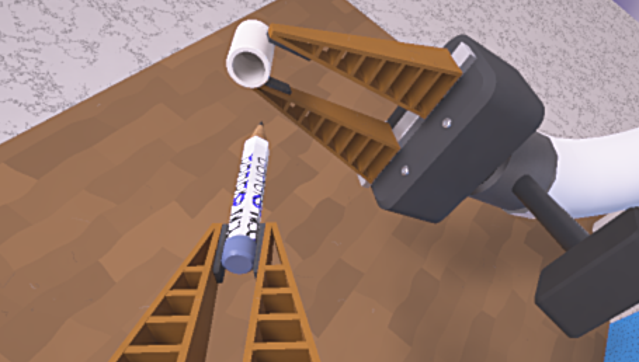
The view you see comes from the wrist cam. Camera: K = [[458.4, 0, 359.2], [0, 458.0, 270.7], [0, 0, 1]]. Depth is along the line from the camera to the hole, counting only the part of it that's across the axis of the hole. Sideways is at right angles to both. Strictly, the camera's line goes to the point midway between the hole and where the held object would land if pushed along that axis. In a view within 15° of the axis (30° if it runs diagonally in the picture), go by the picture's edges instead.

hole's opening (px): (248, 67)
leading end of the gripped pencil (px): (261, 122)
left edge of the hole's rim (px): (232, 62)
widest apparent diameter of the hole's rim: 35 px
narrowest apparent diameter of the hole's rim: 30 px
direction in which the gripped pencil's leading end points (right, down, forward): [-0.07, -0.71, 0.71]
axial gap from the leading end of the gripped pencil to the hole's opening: 1.5 mm
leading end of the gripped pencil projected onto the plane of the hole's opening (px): (261, 120)
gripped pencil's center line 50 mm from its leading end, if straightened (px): (248, 195)

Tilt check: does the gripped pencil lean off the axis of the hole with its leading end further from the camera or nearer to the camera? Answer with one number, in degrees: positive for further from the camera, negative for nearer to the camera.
4.0

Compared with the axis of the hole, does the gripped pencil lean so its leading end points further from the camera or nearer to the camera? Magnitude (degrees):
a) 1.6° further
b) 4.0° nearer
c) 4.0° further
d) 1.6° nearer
c

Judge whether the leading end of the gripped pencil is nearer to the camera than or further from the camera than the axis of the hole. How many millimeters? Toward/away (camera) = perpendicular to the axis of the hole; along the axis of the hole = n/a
further, 21.5 mm

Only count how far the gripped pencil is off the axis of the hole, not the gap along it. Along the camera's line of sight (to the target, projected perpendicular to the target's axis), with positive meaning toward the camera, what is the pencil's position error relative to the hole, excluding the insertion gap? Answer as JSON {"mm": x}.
{"mm": -21.5}
